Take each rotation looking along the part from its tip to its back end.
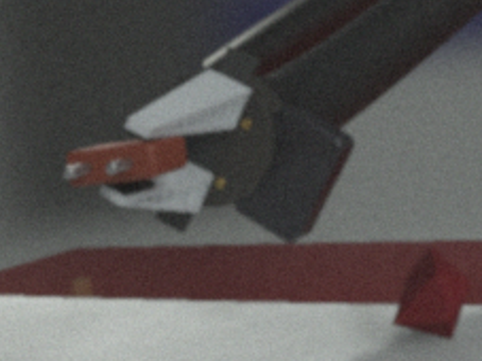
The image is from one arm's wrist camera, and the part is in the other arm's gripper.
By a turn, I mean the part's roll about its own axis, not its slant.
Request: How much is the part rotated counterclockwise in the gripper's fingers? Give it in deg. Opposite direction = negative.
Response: +31

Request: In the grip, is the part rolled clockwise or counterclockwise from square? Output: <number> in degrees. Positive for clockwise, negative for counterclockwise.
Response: -31
